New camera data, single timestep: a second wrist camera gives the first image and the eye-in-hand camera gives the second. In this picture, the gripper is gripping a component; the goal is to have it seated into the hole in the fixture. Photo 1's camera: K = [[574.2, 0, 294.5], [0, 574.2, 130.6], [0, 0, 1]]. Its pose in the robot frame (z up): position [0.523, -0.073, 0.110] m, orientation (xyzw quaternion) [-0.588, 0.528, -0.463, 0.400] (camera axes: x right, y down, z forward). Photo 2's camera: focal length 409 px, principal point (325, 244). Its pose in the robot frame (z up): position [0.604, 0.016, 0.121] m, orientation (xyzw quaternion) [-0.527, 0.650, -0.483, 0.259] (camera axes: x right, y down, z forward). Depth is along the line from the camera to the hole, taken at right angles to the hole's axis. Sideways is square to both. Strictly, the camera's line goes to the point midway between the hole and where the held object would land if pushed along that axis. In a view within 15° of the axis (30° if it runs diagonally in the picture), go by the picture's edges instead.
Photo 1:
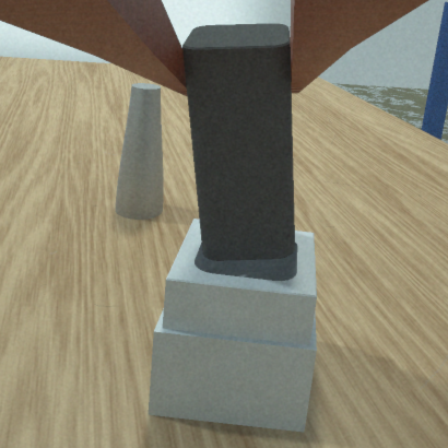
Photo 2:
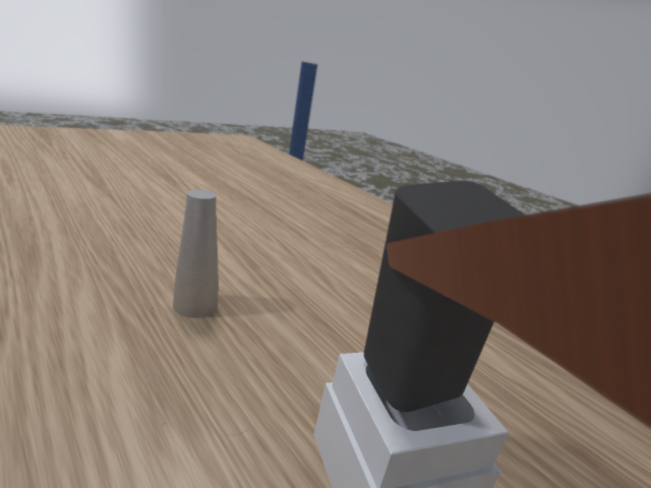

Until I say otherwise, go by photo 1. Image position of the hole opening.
(248, 252)
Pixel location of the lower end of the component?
(250, 234)
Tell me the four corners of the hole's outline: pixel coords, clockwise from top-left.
(207, 226), (297, 237), (296, 283), (190, 270)
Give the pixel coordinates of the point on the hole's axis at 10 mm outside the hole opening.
(251, 224)
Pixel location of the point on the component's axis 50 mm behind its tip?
(241, 91)
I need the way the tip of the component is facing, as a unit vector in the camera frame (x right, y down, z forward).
[0.02, 0.92, 0.38]
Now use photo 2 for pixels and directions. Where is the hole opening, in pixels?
(418, 389)
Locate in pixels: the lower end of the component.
(412, 370)
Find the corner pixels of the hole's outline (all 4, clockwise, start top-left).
(359, 362), (432, 356), (483, 420), (399, 433)
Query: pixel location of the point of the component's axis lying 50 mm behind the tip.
(446, 258)
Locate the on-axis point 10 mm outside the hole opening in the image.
(425, 367)
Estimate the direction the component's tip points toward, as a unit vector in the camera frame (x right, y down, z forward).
[-0.08, 0.83, 0.56]
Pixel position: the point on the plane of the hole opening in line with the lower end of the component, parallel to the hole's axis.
(409, 378)
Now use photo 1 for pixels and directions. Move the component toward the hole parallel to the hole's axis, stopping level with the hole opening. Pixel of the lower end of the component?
(249, 244)
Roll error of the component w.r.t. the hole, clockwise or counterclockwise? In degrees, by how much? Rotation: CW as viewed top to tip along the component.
counterclockwise, 3°
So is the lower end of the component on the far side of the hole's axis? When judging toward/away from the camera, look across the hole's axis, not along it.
yes
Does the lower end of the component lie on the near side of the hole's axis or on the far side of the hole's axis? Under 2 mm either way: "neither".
far side
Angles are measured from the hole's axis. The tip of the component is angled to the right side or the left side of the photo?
It is angled to the right side.
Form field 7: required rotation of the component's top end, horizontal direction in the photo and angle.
Right, 8°
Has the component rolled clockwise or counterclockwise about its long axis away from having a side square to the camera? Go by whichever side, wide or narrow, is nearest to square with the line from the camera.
clockwise
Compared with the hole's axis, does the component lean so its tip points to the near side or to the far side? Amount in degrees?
far side, 8°
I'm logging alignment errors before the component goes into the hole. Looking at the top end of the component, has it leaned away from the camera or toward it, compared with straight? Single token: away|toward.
toward
